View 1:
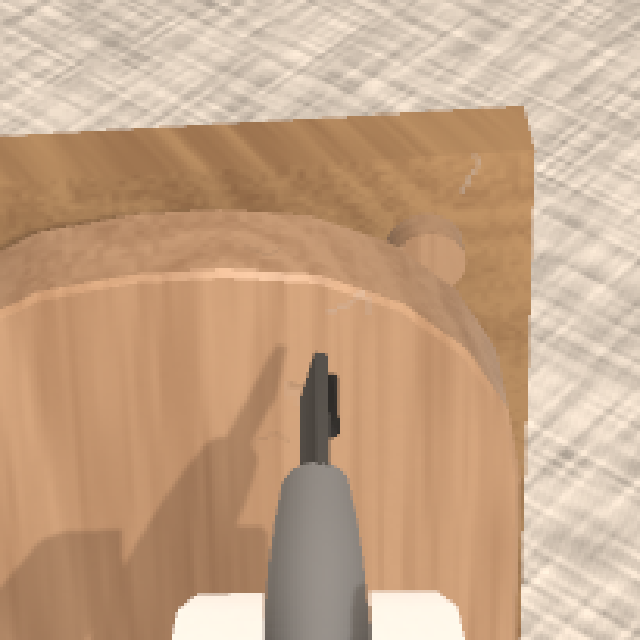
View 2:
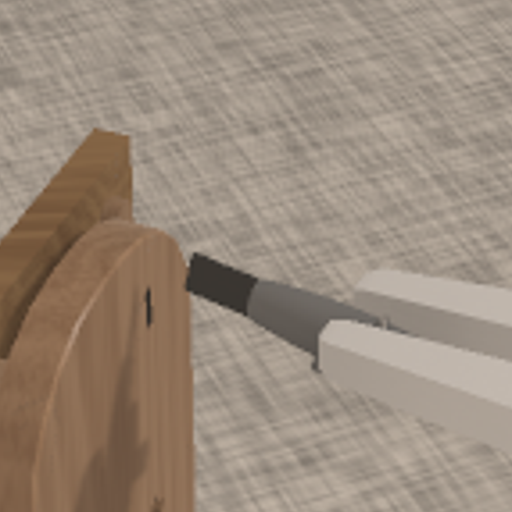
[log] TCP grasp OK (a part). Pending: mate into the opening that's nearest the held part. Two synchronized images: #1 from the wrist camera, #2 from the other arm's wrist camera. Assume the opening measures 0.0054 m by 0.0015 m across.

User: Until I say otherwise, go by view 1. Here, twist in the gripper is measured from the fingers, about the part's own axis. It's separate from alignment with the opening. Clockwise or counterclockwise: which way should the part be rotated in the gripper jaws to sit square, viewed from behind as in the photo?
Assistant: Counterclockwise
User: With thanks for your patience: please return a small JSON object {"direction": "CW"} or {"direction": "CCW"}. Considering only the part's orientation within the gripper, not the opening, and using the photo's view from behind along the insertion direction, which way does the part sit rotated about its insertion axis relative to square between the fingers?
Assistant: {"direction": "CW"}
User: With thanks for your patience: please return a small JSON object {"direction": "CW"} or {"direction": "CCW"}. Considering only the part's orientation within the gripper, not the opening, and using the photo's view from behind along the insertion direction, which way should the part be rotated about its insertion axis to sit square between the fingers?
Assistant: {"direction": "CCW"}
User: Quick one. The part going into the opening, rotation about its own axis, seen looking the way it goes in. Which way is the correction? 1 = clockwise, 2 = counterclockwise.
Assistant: 2
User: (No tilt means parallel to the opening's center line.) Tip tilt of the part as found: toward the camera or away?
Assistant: As found, the tip is tilted 7° toward the camera.
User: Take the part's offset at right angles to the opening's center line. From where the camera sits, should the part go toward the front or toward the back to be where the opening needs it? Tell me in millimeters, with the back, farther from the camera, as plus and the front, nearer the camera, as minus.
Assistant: +7.8 mm
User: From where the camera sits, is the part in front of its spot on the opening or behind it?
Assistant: in front
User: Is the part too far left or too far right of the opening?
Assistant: left
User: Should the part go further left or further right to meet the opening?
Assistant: right
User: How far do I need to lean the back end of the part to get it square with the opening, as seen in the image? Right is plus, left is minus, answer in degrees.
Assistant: 4°
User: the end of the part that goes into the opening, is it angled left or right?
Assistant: right
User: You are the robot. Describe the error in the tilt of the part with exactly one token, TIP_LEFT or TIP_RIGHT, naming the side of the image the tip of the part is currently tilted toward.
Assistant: TIP_RIGHT
